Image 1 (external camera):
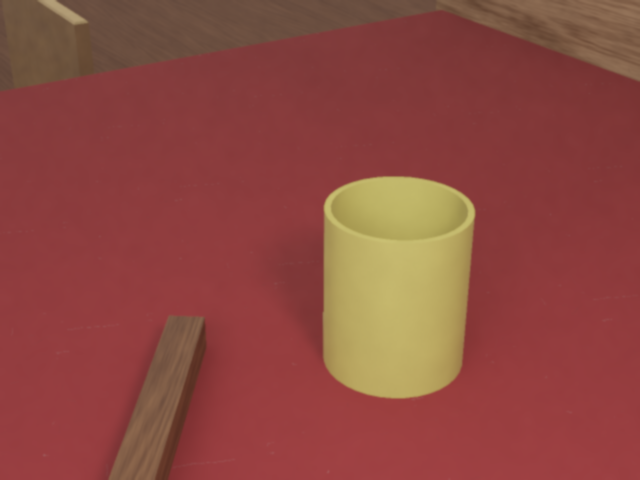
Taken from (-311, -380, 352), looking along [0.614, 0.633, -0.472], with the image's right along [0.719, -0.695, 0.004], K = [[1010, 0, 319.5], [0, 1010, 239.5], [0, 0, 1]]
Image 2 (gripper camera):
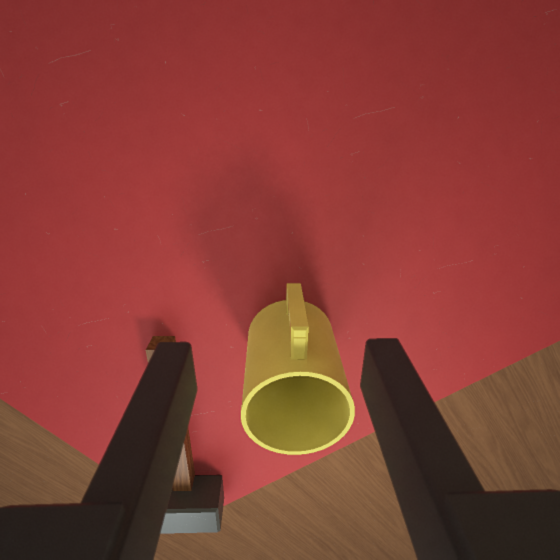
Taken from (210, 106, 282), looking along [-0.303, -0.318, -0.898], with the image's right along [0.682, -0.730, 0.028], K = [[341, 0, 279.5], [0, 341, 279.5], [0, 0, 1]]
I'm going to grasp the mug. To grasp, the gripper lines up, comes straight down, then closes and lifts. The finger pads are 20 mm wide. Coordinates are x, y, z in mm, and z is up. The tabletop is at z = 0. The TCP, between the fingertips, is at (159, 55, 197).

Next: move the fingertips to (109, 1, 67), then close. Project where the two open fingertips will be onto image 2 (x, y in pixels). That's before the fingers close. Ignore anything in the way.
(246, 327) and (317, 326)

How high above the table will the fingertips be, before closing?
67 mm

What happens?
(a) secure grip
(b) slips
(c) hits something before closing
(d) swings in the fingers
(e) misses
a
